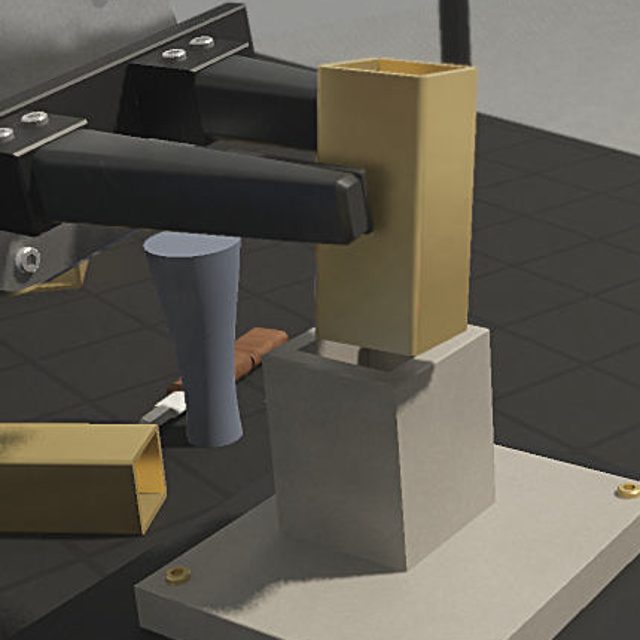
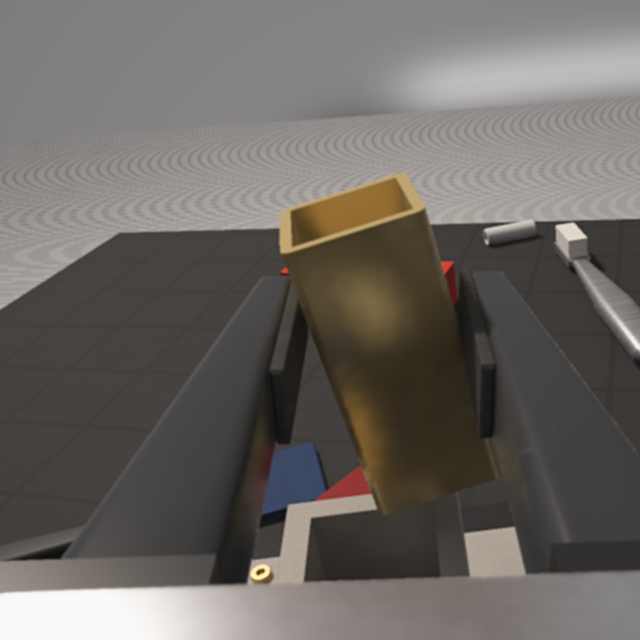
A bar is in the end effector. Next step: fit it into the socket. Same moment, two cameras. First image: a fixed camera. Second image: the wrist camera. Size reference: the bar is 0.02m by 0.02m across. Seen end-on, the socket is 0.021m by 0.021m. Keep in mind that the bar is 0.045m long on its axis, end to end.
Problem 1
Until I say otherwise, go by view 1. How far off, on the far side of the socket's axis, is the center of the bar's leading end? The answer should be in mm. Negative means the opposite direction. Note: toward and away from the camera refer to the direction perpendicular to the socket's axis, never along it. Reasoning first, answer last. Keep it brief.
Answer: View 1: lower end at (392, 333), socket at (377, 340)
View 2: lower end at (429, 459), socket at (371, 555)
Let g be the gap along the axis, d the offset away from view 1's camera, and s the offset to the right in view 1
s ≈ 2.7 mm
In view 1 it looks 1.1 mm out along the axis: 0.92 g + 0.38 d = 1.1
In view 2 it looks 12.5 mm across the axis (right is positive): -0.87 d - 0.49 s = 12.5
Solving: g = 7.8 mm, d = -15.9 mm
=> -15.9
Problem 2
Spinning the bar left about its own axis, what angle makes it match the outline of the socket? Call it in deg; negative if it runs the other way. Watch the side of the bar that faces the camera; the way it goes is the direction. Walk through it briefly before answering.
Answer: Across its lower end, its midline runs from (341, 324) to (443, 342)
Matched to the socket, that would run from (345, 322) to (439, 344)
So it's rolled about 7° right
=> 7
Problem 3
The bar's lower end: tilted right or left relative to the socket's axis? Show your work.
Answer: Lower end at (392, 333)
30 mm back along its center line: (396, 159)
If it were straight, that would be at (380, 164)
The difference has a component of 16.2 px right
At about 6.07 px/mm, that's 16.2 / 6.07 = 2.7 mm
Its upper end leans asin(2.7 / 30) = 5° that way, so its lower end points left
=> Left
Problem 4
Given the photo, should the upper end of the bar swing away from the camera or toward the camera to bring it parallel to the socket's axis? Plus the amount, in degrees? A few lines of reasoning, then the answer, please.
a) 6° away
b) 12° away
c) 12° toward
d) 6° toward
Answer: If it were straight, the bar would be seen about 68° from end-on
It's seen about 74° from end-on
Its upper end leans 74 - 68 = 6° away from the camera, so its lower end points toward the camera
=> d
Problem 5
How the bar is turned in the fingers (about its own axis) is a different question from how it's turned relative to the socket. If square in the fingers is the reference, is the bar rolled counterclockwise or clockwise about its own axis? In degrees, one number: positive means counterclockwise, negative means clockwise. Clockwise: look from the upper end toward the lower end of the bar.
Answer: 7
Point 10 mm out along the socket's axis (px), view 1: (373, 289)
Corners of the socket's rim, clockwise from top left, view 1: (295, 350), (365, 312), (456, 331), (389, 372)
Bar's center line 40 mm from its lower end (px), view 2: (358, 243)
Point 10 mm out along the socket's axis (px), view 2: (361, 506)
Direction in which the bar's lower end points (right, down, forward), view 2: [0.27, 0.87, 0.41]
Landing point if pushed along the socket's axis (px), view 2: (434, 496)
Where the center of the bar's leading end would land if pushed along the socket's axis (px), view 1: (394, 374)
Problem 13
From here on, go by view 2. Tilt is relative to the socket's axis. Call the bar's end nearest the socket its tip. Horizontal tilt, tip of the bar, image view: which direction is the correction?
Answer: Left
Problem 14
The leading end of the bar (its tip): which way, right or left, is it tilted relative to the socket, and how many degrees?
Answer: Right, 8°
